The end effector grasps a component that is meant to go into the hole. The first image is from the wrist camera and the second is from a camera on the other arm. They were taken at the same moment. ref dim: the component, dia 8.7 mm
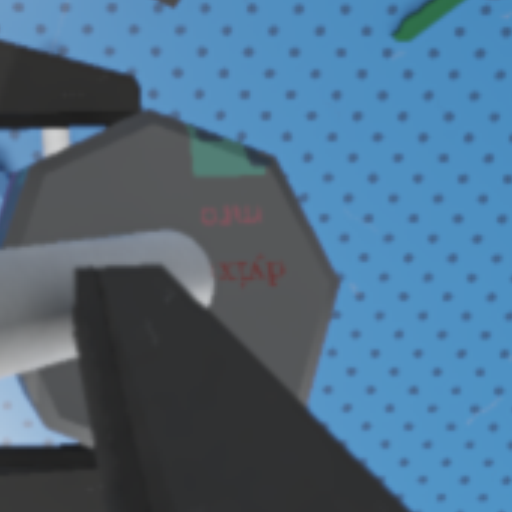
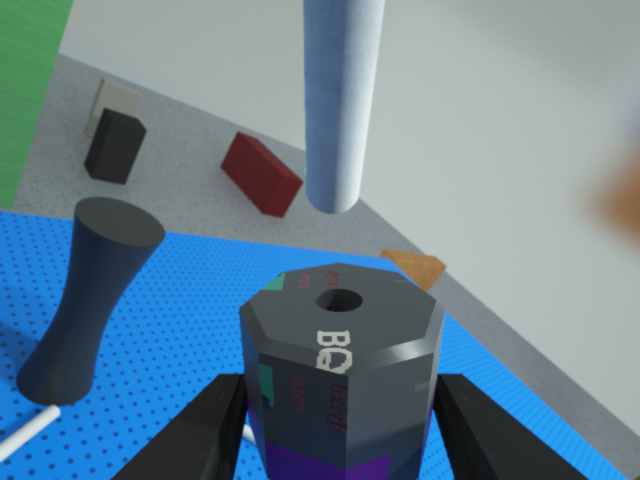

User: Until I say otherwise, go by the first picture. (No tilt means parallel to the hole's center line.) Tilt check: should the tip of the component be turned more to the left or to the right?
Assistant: left
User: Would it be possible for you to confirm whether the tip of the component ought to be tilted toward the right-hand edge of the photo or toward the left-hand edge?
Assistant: It ought to be tilted toward the left-hand edge.
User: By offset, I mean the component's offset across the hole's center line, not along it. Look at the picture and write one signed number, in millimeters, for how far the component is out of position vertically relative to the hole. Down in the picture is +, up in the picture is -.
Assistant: -1 mm
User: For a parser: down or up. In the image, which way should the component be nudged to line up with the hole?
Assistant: down
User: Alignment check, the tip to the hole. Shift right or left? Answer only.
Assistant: Right
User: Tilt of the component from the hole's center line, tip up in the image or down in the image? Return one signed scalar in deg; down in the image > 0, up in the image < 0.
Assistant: -2
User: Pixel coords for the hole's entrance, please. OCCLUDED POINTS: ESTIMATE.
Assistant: (166,282)
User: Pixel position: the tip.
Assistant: (173,276)
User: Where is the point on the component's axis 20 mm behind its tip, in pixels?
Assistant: (84,294)
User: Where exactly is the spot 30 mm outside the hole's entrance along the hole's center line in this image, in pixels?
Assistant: (233,297)
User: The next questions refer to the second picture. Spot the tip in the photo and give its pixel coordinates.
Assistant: (332,196)
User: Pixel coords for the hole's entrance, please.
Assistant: (338,299)
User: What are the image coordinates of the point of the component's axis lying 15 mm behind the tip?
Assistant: (336,120)
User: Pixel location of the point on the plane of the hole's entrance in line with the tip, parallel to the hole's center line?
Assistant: (331,308)
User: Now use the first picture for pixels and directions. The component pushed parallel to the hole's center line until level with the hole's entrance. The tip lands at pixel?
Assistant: (134,268)
